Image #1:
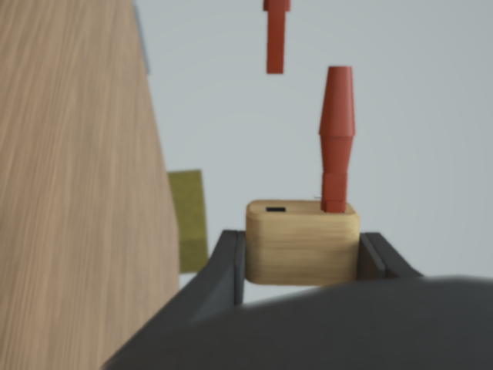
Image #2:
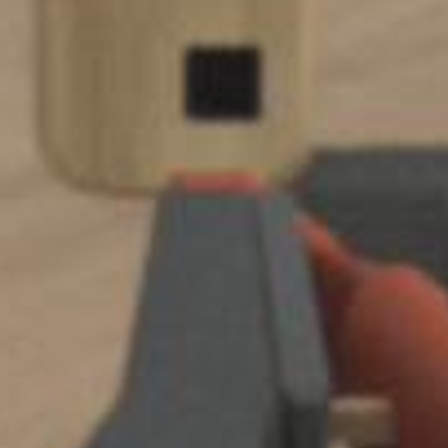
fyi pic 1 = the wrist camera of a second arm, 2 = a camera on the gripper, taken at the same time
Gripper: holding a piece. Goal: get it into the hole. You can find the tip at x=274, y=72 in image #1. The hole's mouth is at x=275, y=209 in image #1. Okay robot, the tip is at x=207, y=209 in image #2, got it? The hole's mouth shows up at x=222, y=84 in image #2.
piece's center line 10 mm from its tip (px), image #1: x=275, y=32
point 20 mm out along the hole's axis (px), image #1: x=277, y=135
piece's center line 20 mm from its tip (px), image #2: x=302, y=294
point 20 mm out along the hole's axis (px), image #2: x=239, y=138
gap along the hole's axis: 36.1 mm
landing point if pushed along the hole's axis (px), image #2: x=183, y=98
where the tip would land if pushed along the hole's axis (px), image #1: x=271, y=206
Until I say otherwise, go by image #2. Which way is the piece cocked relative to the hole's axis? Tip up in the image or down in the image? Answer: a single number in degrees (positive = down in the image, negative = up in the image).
0
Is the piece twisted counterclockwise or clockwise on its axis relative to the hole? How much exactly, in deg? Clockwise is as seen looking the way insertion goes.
0°
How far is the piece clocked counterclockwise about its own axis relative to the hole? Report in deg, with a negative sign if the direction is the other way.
0
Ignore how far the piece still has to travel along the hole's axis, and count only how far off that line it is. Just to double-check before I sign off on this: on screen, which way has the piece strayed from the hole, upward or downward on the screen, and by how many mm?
Downward, 1.0 mm
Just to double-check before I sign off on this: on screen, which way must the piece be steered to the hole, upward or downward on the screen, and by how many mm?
Upward, 1.0 mm
